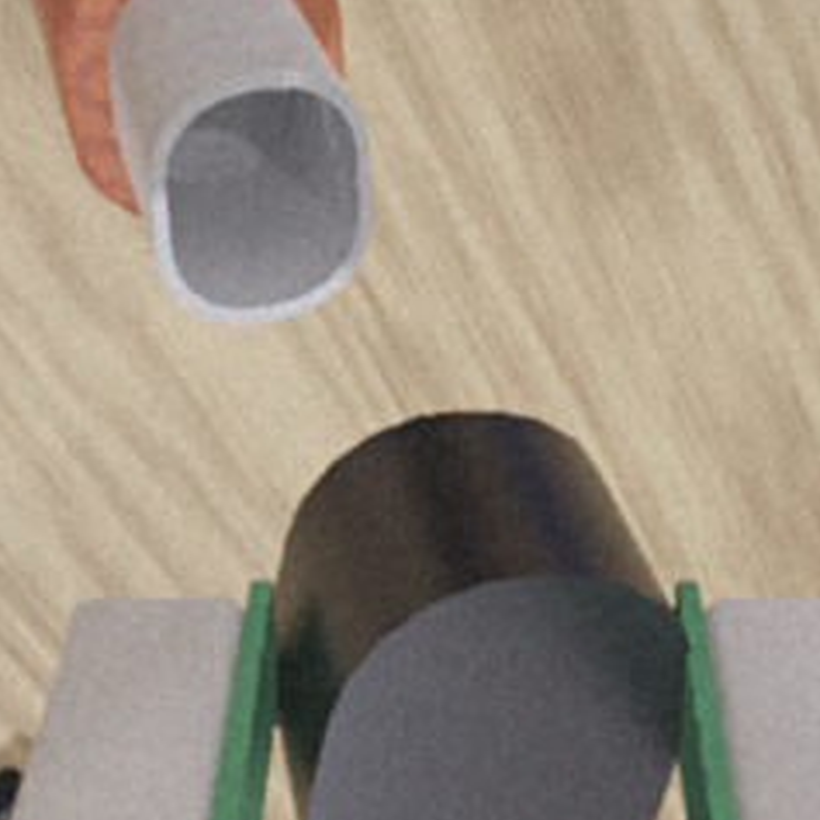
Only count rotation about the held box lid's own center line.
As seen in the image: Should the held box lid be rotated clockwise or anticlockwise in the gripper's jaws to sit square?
anticlockwise
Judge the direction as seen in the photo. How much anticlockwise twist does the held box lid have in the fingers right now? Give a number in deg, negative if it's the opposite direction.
-13
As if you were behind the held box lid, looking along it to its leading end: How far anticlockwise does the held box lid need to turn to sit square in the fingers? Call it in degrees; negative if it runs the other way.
+13
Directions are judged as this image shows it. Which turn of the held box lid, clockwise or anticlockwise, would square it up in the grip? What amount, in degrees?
anticlockwise, 13°
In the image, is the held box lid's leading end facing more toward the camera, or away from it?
away
